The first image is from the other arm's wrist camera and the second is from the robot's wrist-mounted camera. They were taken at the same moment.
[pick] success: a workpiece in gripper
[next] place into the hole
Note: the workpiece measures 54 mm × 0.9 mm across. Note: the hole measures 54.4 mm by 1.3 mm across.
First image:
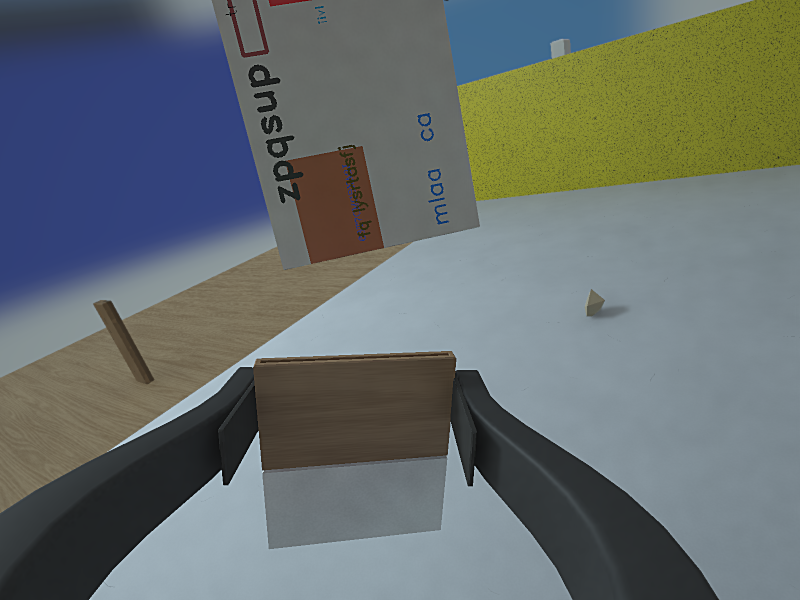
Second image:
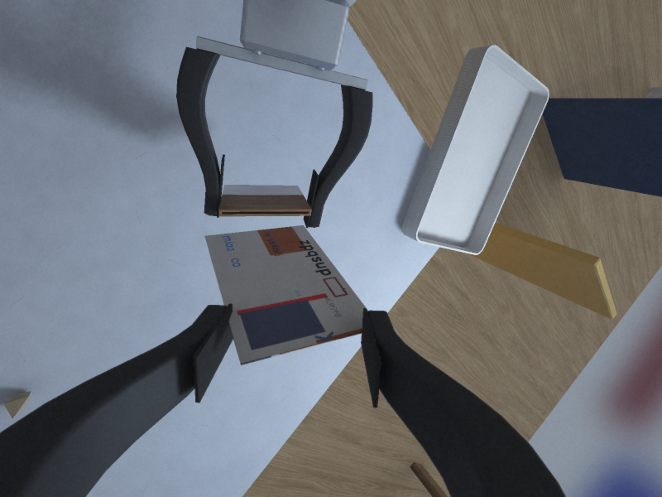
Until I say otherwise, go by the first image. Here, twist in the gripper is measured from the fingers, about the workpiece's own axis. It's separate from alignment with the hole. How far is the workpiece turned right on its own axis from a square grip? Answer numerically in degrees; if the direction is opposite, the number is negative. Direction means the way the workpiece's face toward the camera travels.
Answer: -4
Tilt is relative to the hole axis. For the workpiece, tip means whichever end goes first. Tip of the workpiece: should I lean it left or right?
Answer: Left.
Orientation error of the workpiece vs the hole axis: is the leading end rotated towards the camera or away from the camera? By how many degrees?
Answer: 8° towards
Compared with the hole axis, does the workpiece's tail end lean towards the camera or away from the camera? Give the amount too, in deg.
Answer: 8° away
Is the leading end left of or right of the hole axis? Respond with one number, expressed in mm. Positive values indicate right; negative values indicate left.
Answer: 6.7
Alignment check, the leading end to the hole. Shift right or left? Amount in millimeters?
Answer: 6.7 mm left
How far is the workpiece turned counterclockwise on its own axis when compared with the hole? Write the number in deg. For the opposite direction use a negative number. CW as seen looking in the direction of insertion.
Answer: 0
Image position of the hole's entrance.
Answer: (358, 357)
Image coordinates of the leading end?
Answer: (384, 248)
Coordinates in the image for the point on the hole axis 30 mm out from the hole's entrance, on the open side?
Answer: (359, 256)
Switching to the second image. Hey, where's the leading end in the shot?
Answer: (256, 230)
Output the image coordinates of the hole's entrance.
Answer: (266, 212)
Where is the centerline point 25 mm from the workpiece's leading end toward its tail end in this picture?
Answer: (269, 254)
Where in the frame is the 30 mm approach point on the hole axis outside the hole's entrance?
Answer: (269, 228)
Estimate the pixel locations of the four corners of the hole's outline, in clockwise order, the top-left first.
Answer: (223, 212), (307, 211), (307, 213), (223, 214)
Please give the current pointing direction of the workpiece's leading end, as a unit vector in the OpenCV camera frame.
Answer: [-0.41, -0.51, 0.75]
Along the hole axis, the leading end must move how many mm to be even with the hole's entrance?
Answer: 32.4 mm
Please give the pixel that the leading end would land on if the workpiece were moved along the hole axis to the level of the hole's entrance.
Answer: (255, 213)
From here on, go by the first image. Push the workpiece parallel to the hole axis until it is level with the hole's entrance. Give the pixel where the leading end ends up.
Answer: (381, 356)
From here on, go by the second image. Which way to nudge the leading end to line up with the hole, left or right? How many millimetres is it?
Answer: 6.7 mm right
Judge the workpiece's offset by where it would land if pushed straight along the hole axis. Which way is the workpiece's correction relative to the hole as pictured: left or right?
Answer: Right
